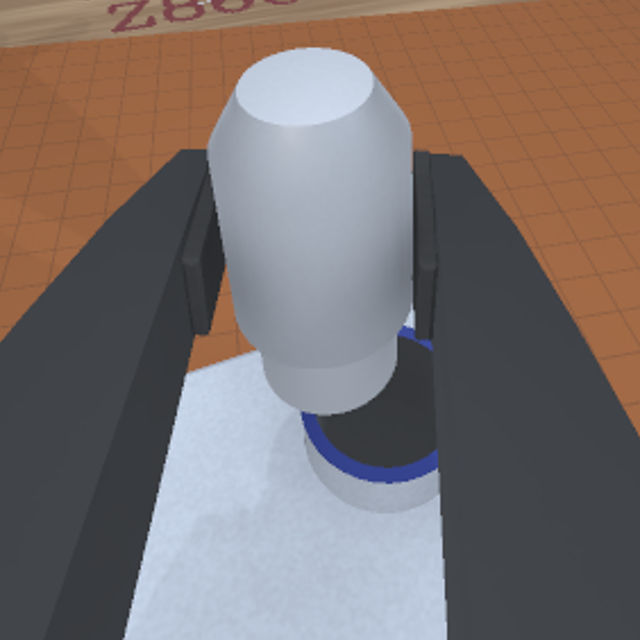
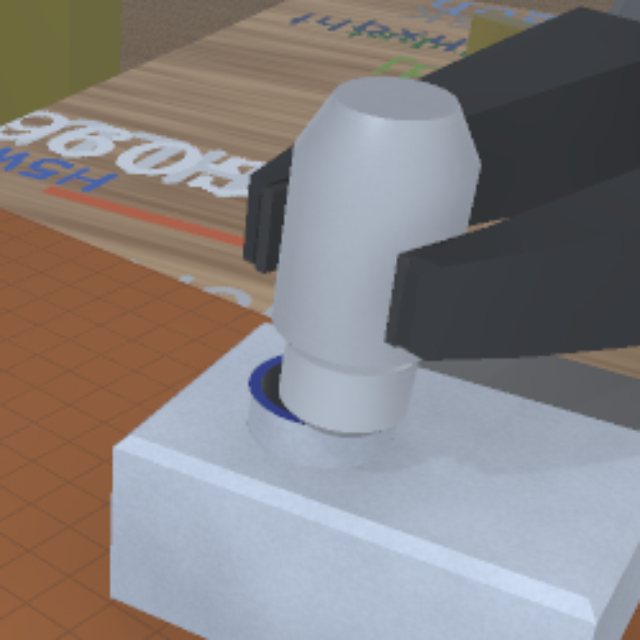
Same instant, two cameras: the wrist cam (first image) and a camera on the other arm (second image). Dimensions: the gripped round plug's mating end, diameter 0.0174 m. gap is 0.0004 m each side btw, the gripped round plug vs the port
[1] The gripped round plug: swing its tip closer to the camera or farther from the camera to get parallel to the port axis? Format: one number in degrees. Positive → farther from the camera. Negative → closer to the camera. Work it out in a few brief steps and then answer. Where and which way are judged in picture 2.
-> If it were straight, the gripped round plug would be seen about 59° from end-on
It's seen about 57° from end-on
Its upper end leans 59 - 57 = 2° closer to the camera, so its tip points farther from the camera
=> -2
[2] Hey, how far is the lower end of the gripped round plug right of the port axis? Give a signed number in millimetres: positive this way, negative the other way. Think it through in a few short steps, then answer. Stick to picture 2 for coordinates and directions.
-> Tip at (340, 412), port at (325, 388)
Gap along the axis ≈ 0.8 mm
Pushed straight in, it lands at (340, 417)
Its miss has a component of 18.5 px right
Scale that way ≈ 7.33 px/mm
Offset = 18.5 / 7.33 = 2.5 mm
=> 2.5
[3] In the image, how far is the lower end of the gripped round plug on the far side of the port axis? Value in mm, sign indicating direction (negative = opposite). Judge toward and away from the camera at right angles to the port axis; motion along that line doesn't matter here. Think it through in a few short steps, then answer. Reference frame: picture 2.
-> Picture 2: tip at (340, 412), port at (325, 388)
Picture 1: tip at (331, 364), port at (385, 395)
Let g be the gap along the axis, d the offset away from picture 2's camera, and s the offset to the right in picture 2
s ≈ 2.5 mm
In picture 2 it looks -3.0 mm out along the axis: 0.87 g + 0.49 d = -3.0
In picture 1 it looks 3.3 mm out along the axis: 0.56 g - 0.58 d - 0.59 s = 3.3
Solving: g = 0.8 mm, d = -7.5 mm
=> -7.5
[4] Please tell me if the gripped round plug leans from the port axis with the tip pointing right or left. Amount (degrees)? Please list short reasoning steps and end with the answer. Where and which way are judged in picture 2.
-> Tip at (340, 412)
30 mm back along its center line: (376, 209)
If it were straight, that would be at (369, 205)
The difference has a component of 8.0 px right
At about 8.3 px/mm, that's 8.0 / 8.3 = 1.0 mm
Its upper end leans asin(1.0 / 30) = 2° that way, so its tip points left
=> Left, 2 degrees
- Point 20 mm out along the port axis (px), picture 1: (388, 284)
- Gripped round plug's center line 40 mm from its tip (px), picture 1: (308, 116)
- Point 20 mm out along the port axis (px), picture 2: (341, 258)
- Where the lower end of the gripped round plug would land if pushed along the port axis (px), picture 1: (331, 368)
